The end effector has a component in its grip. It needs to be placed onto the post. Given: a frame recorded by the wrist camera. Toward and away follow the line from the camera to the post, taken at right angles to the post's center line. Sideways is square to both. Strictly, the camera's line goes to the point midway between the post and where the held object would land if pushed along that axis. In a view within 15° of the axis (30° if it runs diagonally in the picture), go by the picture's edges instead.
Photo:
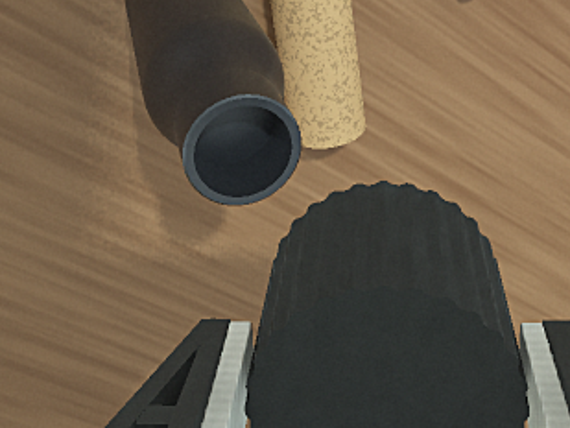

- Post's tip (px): (243, 152)
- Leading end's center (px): (384, 284)
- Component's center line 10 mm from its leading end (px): (385, 347)
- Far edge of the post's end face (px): (268, 198)
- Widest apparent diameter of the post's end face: 123 px
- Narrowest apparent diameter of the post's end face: 107 px
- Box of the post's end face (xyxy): [182, 95, 302, 206]
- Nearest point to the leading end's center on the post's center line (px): (310, 307)
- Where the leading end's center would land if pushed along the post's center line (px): (298, 138)

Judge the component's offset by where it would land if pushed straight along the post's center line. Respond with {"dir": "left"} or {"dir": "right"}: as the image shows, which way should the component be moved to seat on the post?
{"dir": "left"}

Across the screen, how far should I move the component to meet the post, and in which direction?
8.1 mm to the left

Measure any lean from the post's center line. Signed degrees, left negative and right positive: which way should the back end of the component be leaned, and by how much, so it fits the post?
+18.0°

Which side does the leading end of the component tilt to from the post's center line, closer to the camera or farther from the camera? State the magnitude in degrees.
8.7° farther
